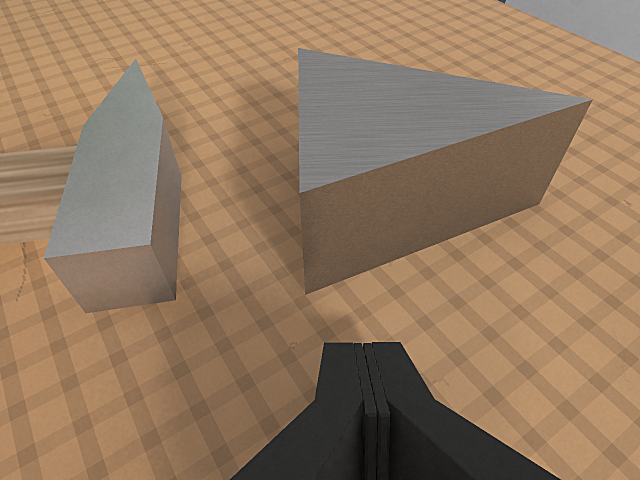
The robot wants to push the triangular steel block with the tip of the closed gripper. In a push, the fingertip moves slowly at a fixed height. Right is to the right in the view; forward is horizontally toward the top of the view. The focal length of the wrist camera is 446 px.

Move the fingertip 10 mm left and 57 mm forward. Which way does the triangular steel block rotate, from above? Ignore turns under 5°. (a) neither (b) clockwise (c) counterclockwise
b

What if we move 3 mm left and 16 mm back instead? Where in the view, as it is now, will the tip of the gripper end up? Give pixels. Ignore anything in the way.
[352, 448]

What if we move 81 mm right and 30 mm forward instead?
[628, 282]
